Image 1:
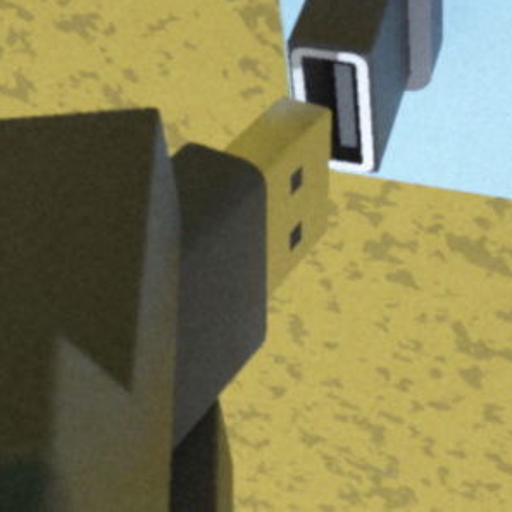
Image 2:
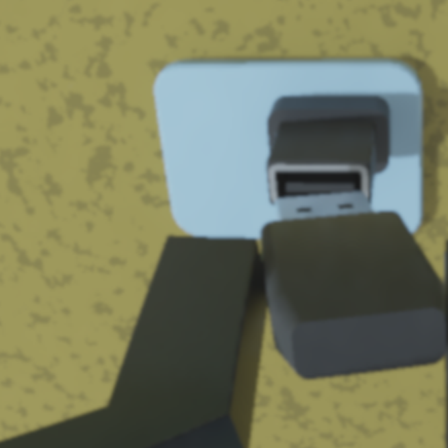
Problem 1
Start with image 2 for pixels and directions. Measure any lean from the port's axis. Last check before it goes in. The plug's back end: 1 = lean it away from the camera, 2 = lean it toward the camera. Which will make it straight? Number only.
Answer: 1
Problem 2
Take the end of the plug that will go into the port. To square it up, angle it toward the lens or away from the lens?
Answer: Toward the lens
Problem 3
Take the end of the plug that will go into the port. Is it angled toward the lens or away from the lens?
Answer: Away from the lens
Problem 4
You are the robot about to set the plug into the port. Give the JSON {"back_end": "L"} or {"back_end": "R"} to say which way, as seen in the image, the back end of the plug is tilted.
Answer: {"back_end": "R"}
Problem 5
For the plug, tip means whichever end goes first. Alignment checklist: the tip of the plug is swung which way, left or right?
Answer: left
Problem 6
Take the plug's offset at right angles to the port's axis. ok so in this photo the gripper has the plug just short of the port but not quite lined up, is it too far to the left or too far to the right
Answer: too far to the right
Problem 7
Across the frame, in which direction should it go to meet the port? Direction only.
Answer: left
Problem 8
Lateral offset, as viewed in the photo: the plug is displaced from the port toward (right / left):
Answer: Right
